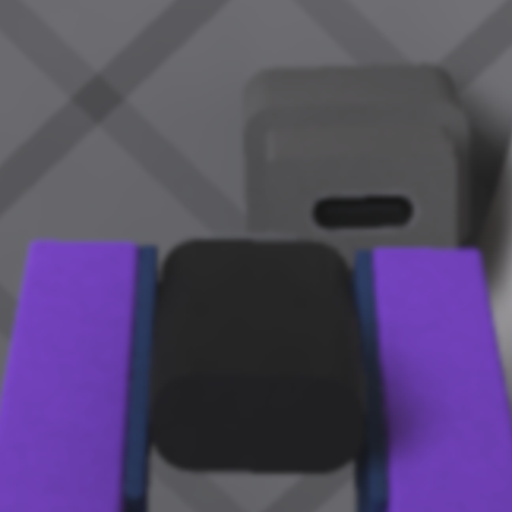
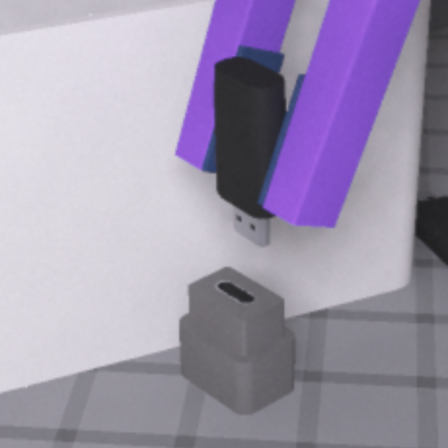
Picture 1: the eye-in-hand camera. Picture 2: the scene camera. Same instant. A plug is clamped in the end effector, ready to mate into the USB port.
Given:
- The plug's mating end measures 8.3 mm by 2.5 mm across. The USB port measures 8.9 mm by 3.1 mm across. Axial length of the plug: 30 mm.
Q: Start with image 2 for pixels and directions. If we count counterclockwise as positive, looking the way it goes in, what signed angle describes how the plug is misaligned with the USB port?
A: -3°
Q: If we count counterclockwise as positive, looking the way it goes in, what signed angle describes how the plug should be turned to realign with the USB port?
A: 3°
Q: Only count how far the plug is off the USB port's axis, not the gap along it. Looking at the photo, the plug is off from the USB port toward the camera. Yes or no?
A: Yes
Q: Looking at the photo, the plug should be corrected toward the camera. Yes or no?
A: No
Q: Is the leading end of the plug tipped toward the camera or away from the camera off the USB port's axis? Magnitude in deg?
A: away, 1°
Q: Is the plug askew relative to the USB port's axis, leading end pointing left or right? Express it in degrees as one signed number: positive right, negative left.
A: 0
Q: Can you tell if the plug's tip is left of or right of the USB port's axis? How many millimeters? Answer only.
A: right, 3.0 mm
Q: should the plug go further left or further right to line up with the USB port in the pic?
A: further left
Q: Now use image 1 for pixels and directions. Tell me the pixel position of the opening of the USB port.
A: [363, 212]
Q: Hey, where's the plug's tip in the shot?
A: [254, 246]
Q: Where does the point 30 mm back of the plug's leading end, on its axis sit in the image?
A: [257, 421]
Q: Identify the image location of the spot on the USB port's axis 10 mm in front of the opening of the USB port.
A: [370, 256]
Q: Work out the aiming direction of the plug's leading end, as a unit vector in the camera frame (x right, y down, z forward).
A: [-0.02, -0.19, 0.98]
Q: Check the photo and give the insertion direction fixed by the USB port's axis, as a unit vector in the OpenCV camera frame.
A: [-0.02, -0.21, 0.98]
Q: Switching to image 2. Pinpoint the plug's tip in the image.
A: [252, 237]
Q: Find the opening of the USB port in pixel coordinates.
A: [235, 292]
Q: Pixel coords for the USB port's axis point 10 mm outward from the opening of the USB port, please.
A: [235, 245]
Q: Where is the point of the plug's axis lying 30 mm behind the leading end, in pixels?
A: [249, 74]
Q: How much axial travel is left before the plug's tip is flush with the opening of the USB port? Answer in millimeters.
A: 17.5 mm
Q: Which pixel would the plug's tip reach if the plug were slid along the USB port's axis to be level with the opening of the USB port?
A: [252, 322]
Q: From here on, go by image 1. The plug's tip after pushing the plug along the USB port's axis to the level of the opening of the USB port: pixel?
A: [252, 169]
